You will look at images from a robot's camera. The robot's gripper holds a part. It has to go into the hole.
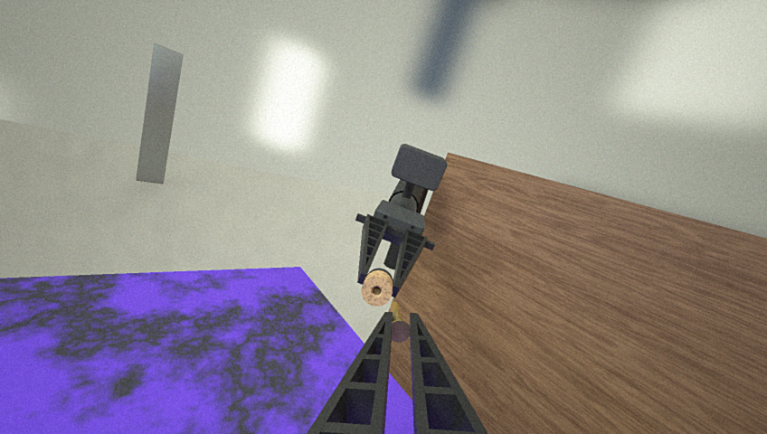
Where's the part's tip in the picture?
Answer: (393, 301)
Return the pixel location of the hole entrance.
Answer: (376, 291)
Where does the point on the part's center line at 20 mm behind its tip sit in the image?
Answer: (395, 313)
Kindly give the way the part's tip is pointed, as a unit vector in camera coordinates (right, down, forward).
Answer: [-0.04, -0.09, 1.00]
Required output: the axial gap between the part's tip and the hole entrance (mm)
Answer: 7.7 mm
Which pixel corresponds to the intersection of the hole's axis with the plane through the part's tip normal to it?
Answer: (375, 295)
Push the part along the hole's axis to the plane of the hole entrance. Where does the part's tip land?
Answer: (394, 297)
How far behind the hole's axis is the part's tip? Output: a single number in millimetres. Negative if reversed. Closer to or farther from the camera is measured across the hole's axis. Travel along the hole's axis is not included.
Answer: +1.5
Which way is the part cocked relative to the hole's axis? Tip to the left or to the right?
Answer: Left
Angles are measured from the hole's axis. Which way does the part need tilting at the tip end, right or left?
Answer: Right
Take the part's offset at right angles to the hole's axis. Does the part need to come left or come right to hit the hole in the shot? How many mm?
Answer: Left, 12.8 mm
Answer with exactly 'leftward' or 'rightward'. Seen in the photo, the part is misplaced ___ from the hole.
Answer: rightward
